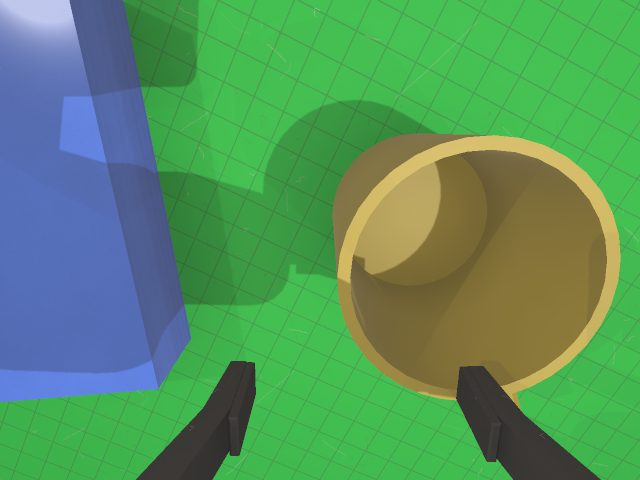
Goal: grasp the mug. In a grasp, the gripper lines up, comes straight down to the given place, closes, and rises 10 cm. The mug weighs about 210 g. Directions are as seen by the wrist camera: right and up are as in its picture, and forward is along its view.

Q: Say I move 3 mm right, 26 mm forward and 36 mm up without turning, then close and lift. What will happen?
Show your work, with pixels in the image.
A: Open fingertips: [274, 250] and [439, 253]
Their height above the table: 54 mm
Way in: clear.
The fingers overlap it by 34 mm from their tips.
Width at the pads: 3 mm
Once gripped, the pads press on it head-on.
Weight: about 210 g
Center of mass: [435, 248], 38 mm horizontally from the middle of where it's gripped
The pads can hold that.
Answer: It's held firmly, and lifts cleanly.
